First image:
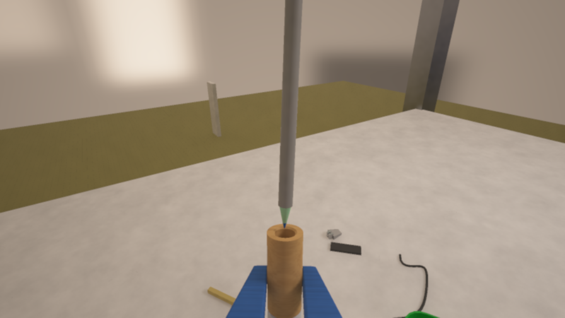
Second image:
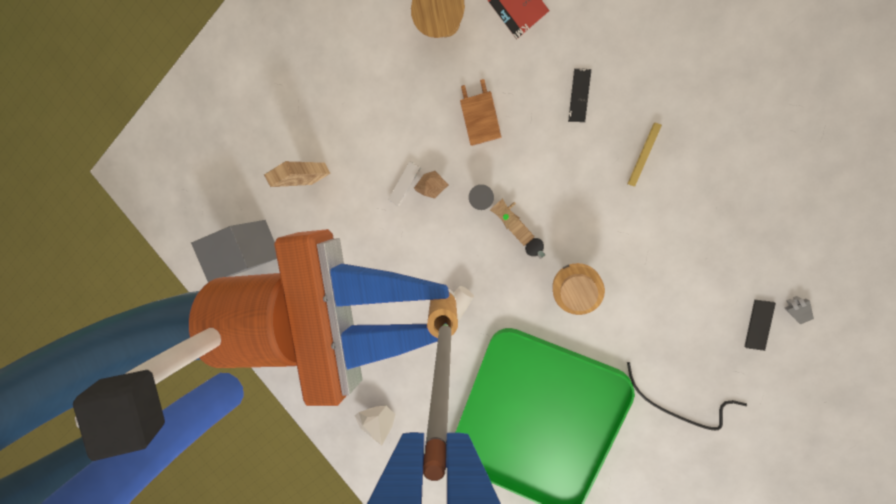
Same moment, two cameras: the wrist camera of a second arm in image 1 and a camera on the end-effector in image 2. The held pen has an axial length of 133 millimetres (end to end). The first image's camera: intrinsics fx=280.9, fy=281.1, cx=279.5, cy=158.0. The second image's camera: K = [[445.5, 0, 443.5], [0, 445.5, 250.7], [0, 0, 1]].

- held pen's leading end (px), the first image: (284, 227)
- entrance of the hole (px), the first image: (285, 231)
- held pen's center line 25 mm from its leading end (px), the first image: (286, 183)
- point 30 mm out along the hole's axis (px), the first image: (285, 176)
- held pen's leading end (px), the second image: (445, 323)
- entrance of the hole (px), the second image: (442, 324)
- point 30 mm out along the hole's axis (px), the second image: (442, 341)
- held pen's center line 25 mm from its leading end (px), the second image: (444, 339)
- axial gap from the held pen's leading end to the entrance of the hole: 1.3 mm
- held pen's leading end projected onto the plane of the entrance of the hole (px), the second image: (445, 323)
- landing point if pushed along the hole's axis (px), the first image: (284, 230)

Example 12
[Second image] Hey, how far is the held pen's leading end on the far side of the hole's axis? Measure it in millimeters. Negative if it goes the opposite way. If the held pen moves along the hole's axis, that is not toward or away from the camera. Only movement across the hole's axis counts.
-0.6

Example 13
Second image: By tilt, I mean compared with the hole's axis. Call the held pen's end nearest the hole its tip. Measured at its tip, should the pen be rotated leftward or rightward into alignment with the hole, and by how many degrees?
Leftward, 2°

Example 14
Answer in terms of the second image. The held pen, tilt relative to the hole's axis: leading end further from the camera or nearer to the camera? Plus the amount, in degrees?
2° nearer

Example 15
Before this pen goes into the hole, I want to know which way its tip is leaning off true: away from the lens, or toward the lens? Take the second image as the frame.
Toward the lens

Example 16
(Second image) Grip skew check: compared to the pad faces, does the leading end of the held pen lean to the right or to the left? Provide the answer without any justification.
right

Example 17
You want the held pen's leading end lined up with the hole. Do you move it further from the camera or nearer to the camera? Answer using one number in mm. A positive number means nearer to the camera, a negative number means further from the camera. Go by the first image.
2.0

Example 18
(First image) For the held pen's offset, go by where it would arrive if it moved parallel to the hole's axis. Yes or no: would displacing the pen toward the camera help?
Yes
